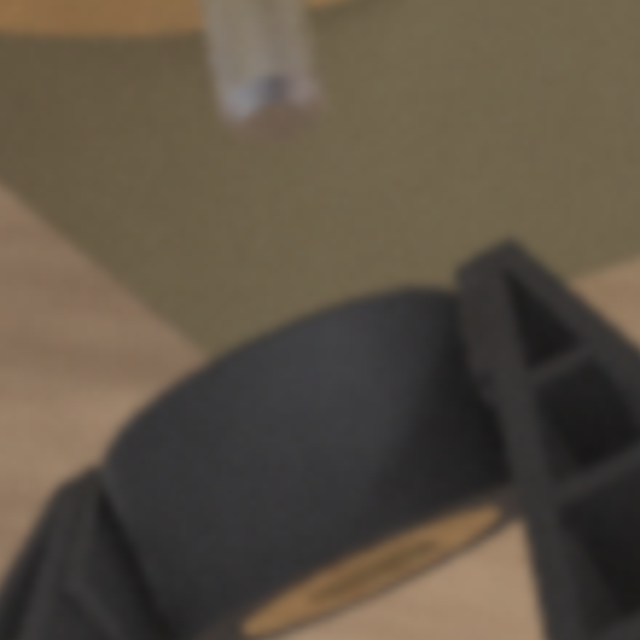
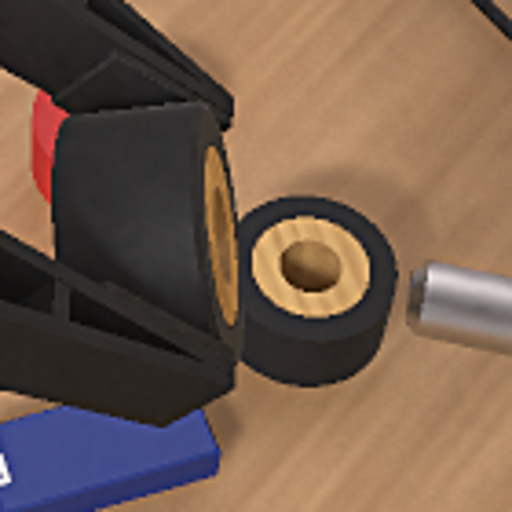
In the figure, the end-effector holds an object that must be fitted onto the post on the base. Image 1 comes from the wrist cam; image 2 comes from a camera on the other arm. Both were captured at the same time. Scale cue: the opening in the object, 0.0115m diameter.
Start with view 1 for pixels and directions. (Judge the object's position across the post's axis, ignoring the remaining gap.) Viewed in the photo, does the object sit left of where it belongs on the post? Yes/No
Yes
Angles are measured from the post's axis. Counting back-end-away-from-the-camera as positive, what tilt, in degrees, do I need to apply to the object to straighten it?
-11 degrees
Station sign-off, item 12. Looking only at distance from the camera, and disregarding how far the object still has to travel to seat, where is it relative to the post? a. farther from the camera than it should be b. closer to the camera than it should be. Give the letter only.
a
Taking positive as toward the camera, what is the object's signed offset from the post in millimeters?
-2.6 mm
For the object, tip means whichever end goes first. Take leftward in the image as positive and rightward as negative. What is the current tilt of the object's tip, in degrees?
15°
